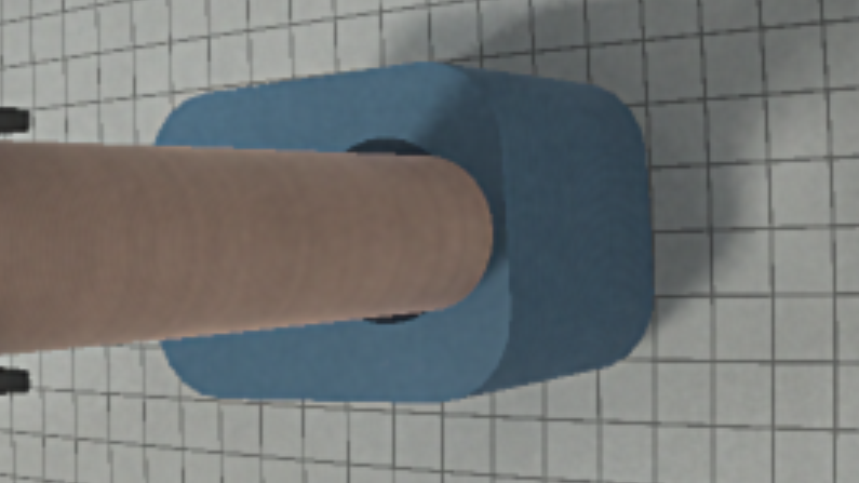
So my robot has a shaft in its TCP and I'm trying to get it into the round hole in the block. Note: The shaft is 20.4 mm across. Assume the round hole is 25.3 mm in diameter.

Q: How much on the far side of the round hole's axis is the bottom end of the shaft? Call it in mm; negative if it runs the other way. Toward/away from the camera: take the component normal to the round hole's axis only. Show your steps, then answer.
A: Tip at (425, 233), round hole at (384, 230)
Gap along the axis ≈ 0.9 mm
Pushed straight in, it lands at (429, 233)
Its miss has a component of 45.3 px to the near side
Scale that way ≈ 6.24 px/mm
Offset = 45.3 / 6.24 = 7.3 mm
Final answer: -7.3

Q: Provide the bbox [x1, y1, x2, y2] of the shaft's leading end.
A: [362, 156, 492, 310]

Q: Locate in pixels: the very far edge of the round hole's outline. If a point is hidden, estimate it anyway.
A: (309, 233)

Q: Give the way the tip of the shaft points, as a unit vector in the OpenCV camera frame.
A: [0.70, -0.01, 0.72]

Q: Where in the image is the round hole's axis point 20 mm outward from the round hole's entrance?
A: (294, 233)

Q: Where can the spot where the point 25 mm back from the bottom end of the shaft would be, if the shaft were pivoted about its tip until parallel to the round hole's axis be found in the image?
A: (312, 237)
